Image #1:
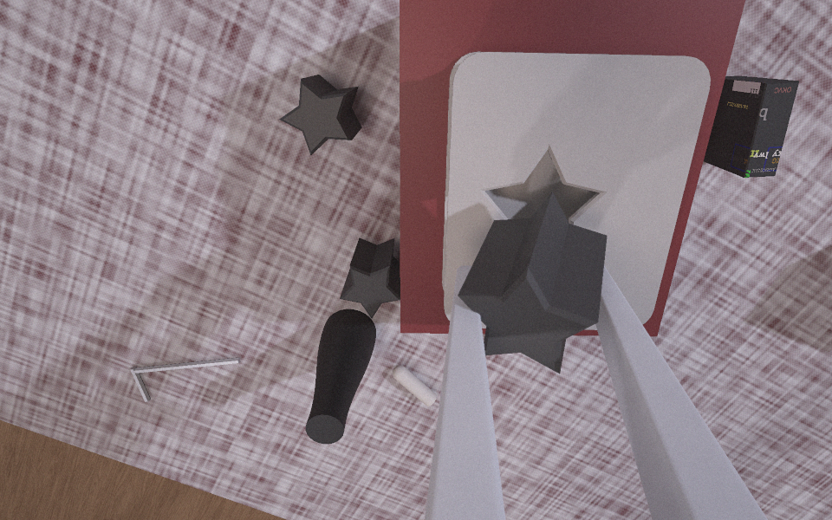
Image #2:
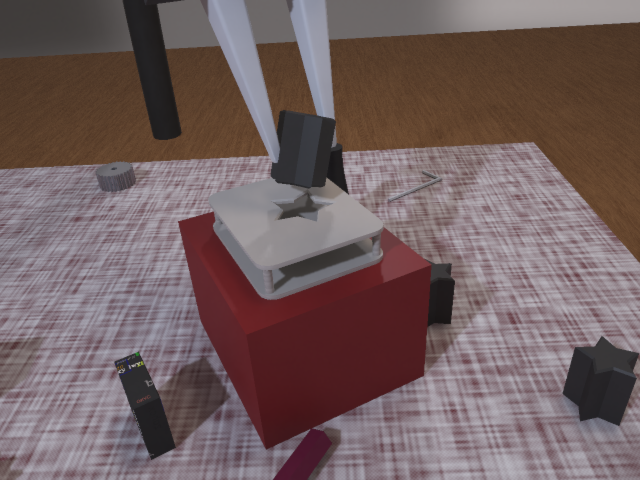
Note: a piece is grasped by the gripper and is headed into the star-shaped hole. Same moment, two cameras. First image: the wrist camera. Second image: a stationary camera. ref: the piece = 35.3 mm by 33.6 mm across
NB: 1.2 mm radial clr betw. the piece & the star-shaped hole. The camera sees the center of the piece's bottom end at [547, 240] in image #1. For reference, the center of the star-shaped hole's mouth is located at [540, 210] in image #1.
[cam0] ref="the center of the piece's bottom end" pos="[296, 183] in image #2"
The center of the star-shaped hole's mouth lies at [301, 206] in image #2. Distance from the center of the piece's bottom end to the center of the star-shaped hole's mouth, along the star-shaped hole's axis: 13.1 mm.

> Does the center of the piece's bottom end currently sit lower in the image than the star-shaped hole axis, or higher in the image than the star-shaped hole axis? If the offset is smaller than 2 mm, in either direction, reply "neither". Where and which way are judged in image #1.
Lower
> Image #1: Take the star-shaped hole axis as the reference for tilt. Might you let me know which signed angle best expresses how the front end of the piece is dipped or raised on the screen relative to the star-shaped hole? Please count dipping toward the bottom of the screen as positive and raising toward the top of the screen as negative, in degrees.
-11°
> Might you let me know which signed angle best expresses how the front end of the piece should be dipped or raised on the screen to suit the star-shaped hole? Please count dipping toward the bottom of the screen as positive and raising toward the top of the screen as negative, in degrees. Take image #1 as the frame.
+11°
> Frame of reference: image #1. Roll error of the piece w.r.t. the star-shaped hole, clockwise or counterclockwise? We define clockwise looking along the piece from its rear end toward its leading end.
Counterclockwise
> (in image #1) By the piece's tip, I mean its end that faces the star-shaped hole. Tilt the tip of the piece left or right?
Left
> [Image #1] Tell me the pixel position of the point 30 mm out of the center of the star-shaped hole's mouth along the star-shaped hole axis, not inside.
[564, 243]
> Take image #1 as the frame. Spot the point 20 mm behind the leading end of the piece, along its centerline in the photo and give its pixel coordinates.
[537, 276]
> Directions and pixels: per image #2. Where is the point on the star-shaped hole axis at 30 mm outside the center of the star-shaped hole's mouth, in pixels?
[297, 162]
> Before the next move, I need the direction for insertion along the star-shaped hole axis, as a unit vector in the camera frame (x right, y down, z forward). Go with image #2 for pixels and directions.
[0.05, 0.84, 0.53]
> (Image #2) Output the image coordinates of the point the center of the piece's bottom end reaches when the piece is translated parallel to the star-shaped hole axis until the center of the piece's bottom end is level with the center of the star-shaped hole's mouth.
[297, 202]
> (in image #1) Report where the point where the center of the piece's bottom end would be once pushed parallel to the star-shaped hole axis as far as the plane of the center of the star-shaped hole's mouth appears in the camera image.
[538, 226]
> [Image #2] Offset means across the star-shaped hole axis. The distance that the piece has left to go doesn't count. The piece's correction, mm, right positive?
2.2 mm
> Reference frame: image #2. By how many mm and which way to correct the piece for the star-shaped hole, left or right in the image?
2.2 mm right
